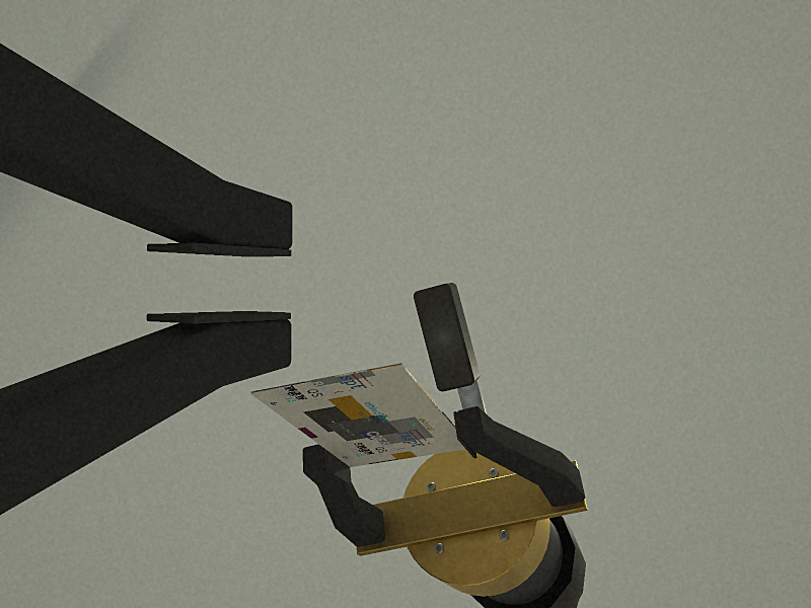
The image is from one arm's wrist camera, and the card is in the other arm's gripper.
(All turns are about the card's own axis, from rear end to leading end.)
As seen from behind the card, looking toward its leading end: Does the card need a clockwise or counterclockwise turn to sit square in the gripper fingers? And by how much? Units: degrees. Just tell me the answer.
4° clockwise
